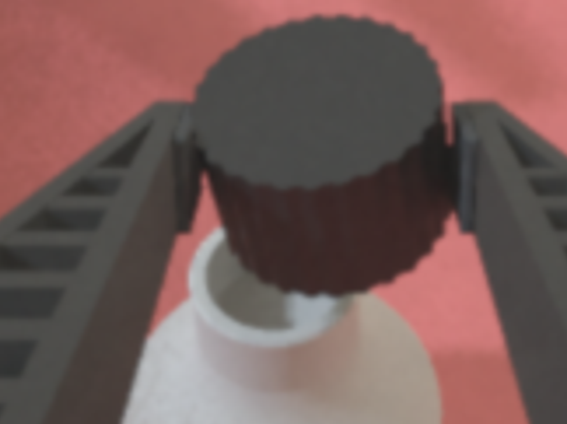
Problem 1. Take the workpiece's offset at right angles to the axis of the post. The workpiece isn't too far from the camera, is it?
No, it isn't.
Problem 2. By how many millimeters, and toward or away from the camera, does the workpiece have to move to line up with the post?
1.1 mm away from the camera.
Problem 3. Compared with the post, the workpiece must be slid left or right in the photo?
Left
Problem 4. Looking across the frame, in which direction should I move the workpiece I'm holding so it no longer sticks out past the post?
To the left.
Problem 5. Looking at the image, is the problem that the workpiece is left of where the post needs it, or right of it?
It's right of it.
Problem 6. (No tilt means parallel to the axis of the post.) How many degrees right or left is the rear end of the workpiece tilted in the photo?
8° left.
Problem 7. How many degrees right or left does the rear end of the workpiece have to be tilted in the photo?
8° right.
